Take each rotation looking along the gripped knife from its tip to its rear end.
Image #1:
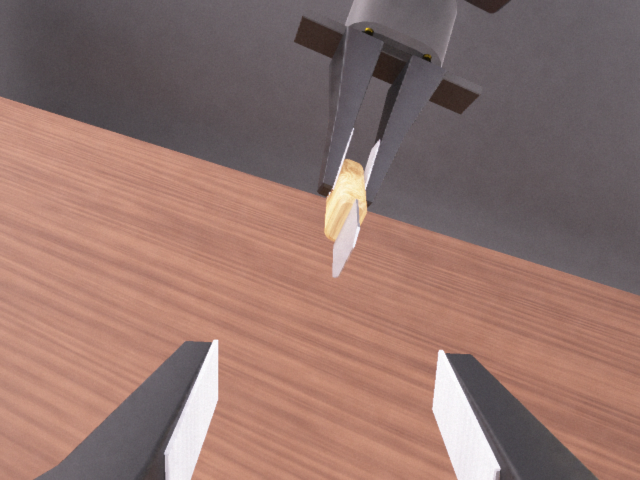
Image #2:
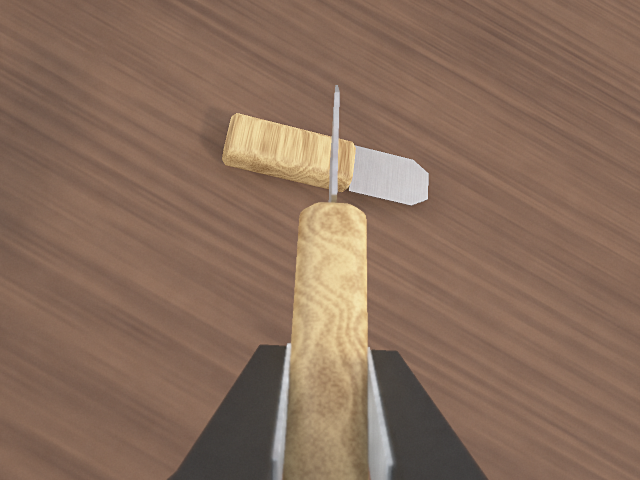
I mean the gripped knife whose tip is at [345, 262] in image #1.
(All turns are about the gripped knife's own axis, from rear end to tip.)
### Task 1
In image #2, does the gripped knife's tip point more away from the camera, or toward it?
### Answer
away
